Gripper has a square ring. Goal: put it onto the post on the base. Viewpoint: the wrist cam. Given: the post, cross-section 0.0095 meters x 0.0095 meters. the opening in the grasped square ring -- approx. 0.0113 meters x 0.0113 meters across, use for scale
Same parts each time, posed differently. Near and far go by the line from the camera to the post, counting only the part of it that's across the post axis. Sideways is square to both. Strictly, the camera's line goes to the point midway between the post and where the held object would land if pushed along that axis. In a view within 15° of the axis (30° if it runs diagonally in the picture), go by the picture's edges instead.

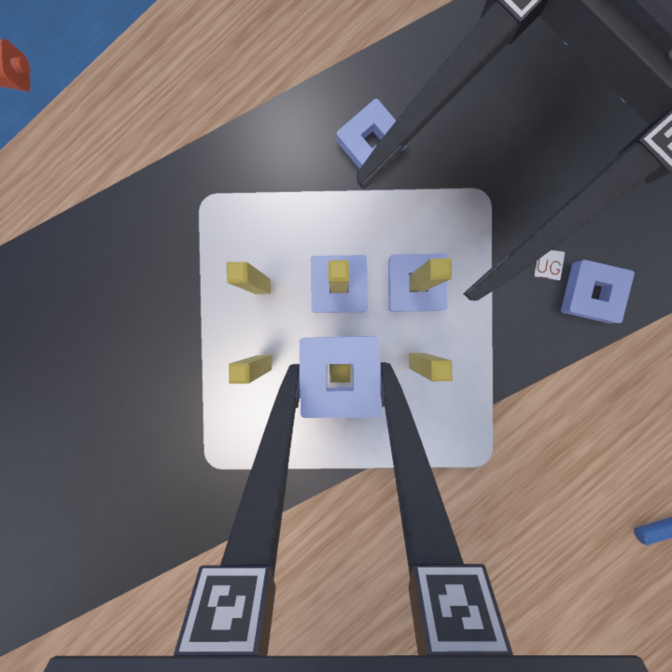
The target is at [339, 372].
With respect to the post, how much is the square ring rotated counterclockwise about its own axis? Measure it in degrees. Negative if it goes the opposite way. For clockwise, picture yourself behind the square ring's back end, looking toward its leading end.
0
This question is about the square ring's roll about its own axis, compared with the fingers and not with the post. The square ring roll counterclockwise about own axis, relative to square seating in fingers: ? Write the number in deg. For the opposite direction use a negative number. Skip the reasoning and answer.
0
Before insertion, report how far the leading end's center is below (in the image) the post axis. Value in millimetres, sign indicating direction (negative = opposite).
0.0
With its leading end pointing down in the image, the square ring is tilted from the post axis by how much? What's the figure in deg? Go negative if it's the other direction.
0
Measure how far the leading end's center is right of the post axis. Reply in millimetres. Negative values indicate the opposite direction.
0.0
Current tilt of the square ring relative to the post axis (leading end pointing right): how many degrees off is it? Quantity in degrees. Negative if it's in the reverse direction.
0
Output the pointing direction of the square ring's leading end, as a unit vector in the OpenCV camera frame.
[0.01, -0.02, 1.00]

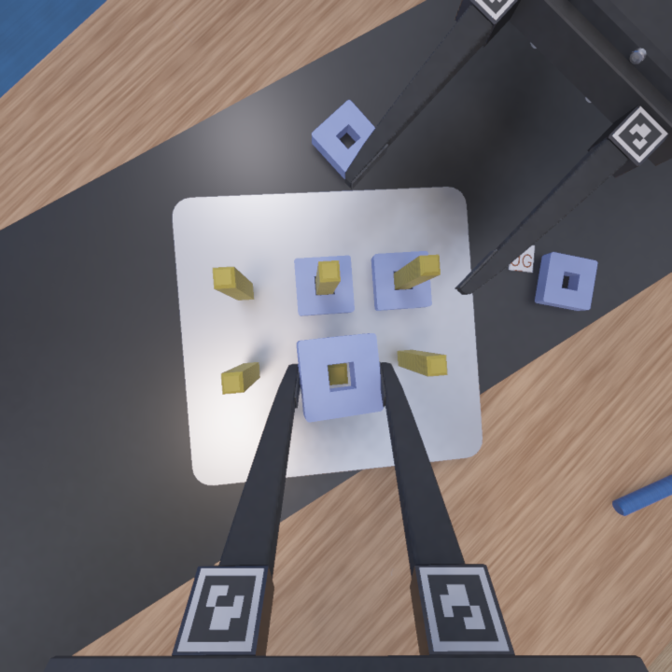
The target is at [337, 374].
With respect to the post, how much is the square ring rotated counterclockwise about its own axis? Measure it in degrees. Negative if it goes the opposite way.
2
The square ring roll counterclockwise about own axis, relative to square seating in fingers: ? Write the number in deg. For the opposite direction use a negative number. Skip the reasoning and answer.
5
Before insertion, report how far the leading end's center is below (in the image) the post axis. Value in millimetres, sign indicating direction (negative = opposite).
-0.5
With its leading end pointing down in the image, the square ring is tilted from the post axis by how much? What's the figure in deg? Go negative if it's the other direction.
1
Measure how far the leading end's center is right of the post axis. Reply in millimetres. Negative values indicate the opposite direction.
-0.4
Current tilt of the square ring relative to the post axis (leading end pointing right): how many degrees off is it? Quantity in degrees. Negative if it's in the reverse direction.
-7
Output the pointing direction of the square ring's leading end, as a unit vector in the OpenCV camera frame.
[-0.20, 0.01, 0.98]

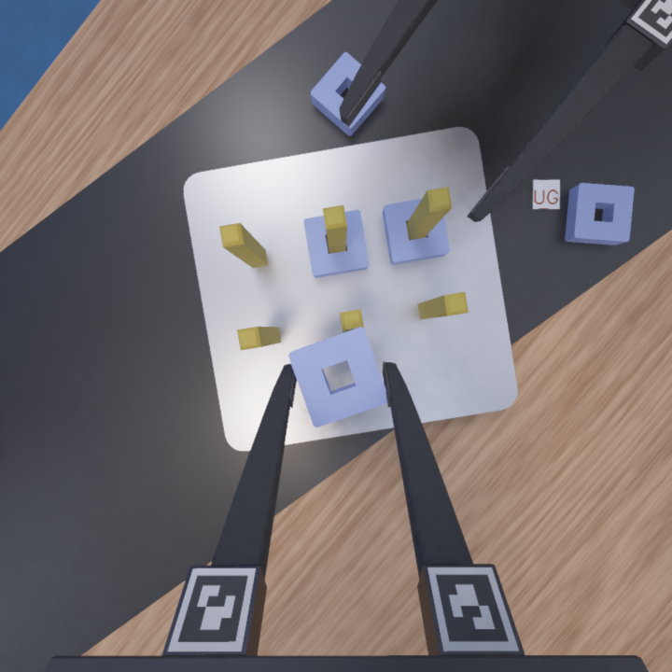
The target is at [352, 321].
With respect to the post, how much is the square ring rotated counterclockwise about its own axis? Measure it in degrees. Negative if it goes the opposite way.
10
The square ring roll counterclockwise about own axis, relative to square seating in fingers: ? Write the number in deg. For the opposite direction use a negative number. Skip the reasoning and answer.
19
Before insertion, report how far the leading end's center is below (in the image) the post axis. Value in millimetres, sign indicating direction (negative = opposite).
23.4
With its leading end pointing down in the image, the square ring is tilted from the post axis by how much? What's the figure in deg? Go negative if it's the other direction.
0
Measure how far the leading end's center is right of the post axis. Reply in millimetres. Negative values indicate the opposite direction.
-5.9
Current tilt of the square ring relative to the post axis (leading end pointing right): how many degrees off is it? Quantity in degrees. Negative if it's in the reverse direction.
0
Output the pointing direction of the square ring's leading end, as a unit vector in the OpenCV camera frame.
[0.01, -0.02, 1.00]

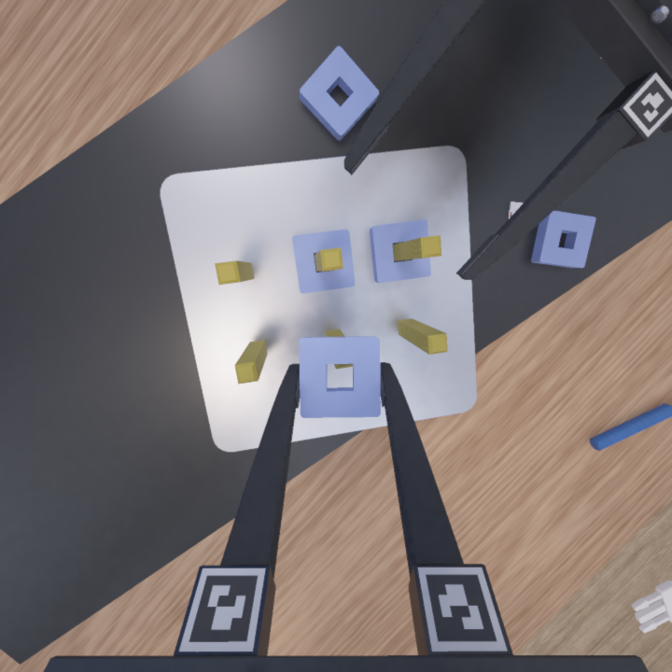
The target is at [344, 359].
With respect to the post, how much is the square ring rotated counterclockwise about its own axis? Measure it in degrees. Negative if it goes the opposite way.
-7
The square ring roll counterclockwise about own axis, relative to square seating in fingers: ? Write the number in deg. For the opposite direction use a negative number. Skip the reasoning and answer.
0
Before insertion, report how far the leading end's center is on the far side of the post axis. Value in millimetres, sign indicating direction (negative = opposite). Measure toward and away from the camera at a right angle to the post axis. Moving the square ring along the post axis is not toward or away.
1.3
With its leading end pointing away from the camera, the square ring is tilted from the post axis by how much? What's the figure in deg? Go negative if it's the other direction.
12
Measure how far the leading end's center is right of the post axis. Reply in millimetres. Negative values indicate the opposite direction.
-5.0
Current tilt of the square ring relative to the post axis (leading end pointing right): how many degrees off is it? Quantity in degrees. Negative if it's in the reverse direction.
2
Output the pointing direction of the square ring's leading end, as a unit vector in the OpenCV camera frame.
[0.01, -0.02, 1.00]

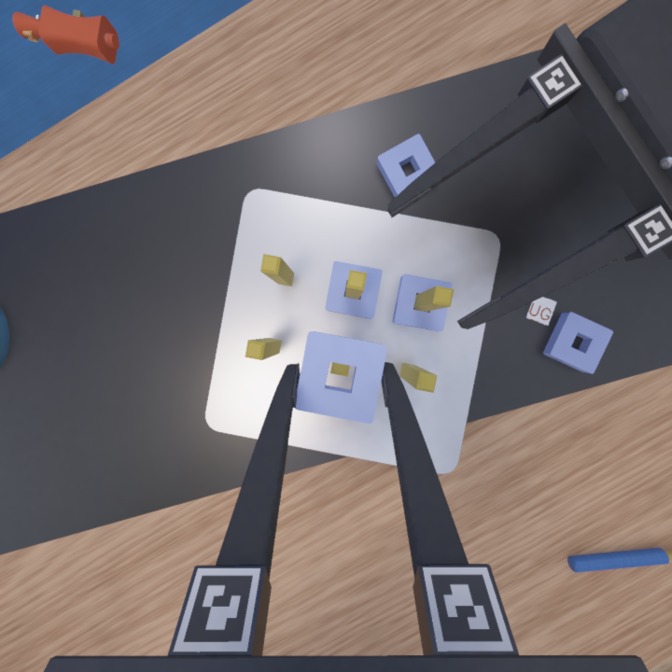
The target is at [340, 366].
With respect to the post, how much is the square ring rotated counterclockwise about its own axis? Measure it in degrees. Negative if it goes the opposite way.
0
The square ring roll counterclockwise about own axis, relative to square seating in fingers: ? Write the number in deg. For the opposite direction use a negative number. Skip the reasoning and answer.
-11
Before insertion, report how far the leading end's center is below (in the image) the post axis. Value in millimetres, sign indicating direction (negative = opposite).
0.0
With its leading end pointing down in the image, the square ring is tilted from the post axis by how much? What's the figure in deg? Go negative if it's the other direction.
0
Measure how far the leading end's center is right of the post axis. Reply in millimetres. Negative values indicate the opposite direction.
0.0
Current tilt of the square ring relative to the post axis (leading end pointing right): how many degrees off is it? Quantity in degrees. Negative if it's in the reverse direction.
0
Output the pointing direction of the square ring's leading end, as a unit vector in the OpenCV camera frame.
[0.01, -0.02, 1.00]

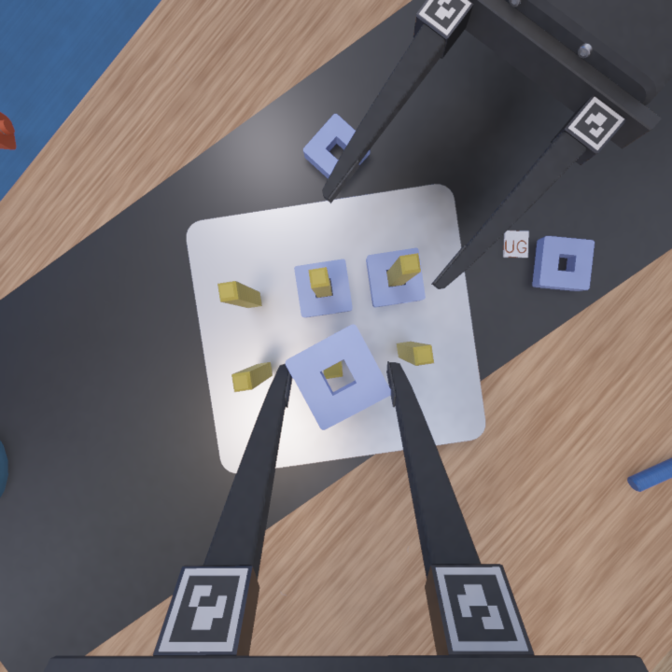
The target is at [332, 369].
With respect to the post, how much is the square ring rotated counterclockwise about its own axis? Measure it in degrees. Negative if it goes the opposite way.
20
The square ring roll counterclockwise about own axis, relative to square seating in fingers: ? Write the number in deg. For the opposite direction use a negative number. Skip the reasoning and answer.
27
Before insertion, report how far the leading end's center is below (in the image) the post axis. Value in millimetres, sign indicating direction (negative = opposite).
-0.2
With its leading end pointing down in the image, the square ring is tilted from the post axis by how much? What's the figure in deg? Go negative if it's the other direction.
0
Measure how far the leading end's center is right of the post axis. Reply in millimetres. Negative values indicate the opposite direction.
3.3
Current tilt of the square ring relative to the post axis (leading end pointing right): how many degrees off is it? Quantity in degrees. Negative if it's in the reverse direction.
0
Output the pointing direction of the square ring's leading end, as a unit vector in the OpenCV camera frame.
[0.01, -0.02, 1.00]

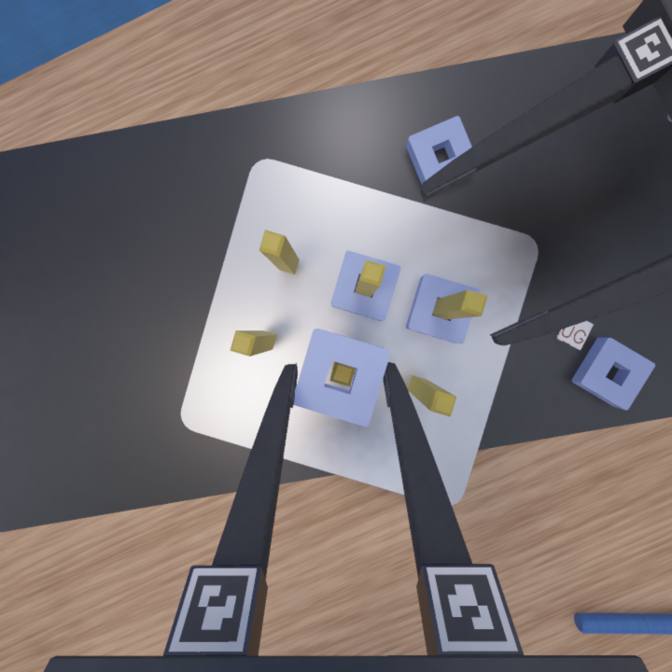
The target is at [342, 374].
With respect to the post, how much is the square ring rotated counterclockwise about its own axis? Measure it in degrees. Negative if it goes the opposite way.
0
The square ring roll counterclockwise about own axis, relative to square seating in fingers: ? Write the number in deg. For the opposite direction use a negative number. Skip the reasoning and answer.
-17
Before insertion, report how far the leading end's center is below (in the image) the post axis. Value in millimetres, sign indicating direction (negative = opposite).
0.0
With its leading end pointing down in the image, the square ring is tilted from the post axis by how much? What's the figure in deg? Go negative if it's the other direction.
0
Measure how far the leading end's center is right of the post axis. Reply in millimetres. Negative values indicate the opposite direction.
-0.9
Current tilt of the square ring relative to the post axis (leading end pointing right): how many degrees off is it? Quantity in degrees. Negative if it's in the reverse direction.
0
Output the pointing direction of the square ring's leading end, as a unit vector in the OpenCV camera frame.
[0.01, -0.02, 1.00]

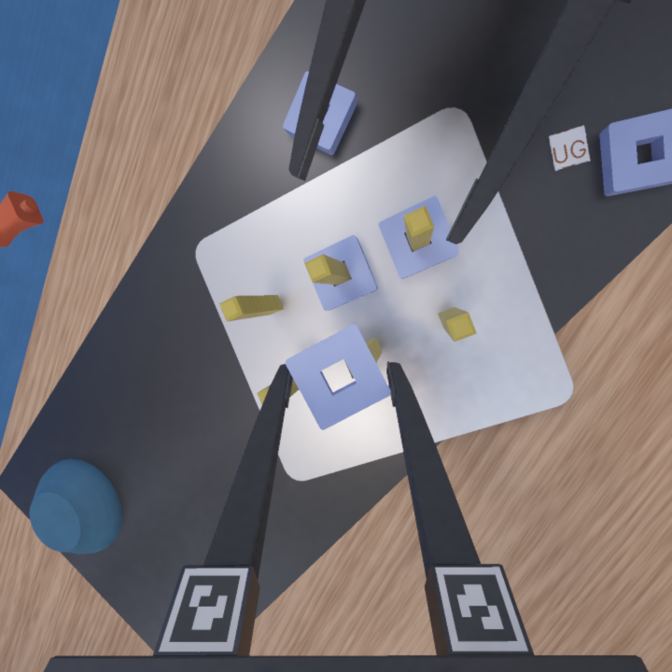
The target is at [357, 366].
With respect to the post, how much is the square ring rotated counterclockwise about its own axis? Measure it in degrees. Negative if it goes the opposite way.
5
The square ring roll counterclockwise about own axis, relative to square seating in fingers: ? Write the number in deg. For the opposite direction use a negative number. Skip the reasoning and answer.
27
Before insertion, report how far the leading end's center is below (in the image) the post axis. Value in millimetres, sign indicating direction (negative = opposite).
3.2
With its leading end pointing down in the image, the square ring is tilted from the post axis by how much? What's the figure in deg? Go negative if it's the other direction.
6
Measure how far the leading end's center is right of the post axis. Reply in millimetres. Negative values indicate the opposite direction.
-7.6
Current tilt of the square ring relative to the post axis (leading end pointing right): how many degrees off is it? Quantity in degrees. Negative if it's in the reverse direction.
-12
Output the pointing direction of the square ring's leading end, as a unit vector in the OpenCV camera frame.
[0.01, -0.02, 1.00]
